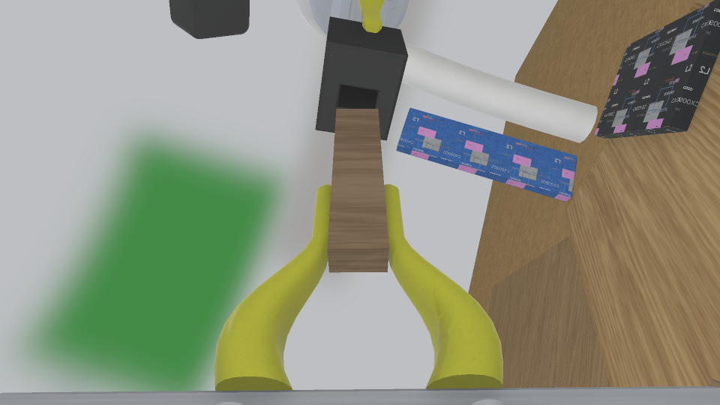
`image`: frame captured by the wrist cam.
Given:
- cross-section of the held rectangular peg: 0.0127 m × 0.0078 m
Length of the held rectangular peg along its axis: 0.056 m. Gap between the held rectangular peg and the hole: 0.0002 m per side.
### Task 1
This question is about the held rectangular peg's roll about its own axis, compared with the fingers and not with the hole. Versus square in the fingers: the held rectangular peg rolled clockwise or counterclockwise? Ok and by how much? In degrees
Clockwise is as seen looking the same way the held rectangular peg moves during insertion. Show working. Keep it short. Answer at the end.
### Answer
Across its tip, its midline runs from (336, 119) to (377, 119)
Square in the fingers, that would run from (336, 119) to (377, 119)
So it's rolled about 0°
Answer: 0 degrees
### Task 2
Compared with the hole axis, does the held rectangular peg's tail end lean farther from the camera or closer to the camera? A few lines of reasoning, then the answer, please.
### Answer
If it were straight, the held rectangular peg would be seen about 28° from end-on
It's seen about 31° from end-on
Its tail end leans 31 - 28 = 3° farther from the camera, so its tip points closer to the camera
Answer: farther
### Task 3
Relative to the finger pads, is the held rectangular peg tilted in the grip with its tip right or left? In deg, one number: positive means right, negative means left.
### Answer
0
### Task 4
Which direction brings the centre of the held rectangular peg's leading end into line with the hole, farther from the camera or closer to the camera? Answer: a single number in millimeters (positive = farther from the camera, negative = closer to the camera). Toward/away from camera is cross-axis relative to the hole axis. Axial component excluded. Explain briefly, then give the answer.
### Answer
Tip at (357, 119), hole at (357, 99)
Gap along the axis ≈ 17.9 mm
Pushed straight in, it lands at (356, 94)
Its miss has a component of 5.3 px closer to the camera
Scale that way ≈ 2.71 px/mm
Offset = 5.3 / 2.71 = 2.0 mm
Answer: 2.0
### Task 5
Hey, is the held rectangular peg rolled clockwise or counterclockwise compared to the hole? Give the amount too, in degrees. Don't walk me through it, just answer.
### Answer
counterclockwise, 10 degrees
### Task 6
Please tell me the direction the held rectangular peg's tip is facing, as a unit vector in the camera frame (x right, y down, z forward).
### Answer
[-0.01, -0.68, 0.74]
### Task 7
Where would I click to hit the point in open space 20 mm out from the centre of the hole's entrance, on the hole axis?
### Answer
(358, 128)
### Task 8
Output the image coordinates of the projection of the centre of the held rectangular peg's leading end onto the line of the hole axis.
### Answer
(358, 125)
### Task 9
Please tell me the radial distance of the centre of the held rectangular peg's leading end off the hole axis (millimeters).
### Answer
2.0 mm
